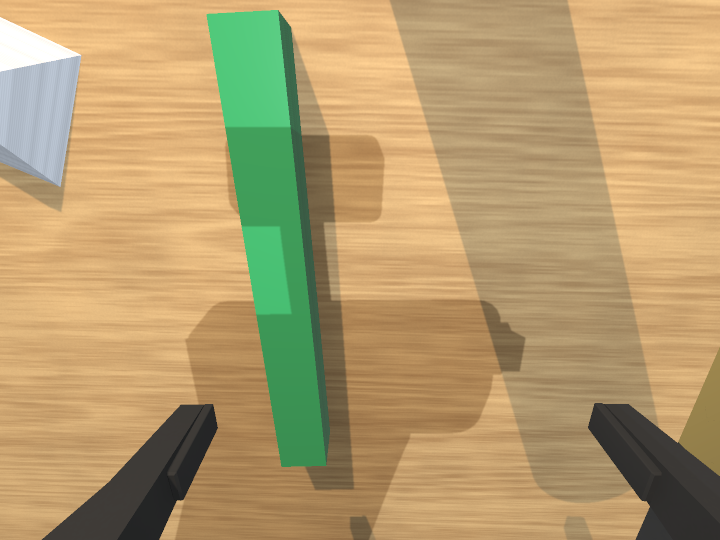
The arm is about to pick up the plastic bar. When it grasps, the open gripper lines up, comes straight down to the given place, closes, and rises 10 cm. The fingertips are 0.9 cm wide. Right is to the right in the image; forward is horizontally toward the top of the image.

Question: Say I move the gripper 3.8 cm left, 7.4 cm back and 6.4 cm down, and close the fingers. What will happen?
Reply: It's held firmly, and lifts cleanly.

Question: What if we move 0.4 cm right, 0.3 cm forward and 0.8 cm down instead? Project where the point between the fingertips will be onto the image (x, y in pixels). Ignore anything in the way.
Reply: (414, 386)

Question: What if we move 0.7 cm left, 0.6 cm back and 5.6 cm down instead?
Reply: (371, 330)

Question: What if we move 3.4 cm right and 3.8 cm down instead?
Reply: (483, 341)

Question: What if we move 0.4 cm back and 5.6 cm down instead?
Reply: (388, 326)

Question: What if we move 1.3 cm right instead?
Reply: (447, 415)

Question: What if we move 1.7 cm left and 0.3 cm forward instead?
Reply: (340, 404)

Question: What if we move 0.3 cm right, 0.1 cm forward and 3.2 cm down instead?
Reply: (400, 347)

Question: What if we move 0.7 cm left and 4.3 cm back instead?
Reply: (373, 520)
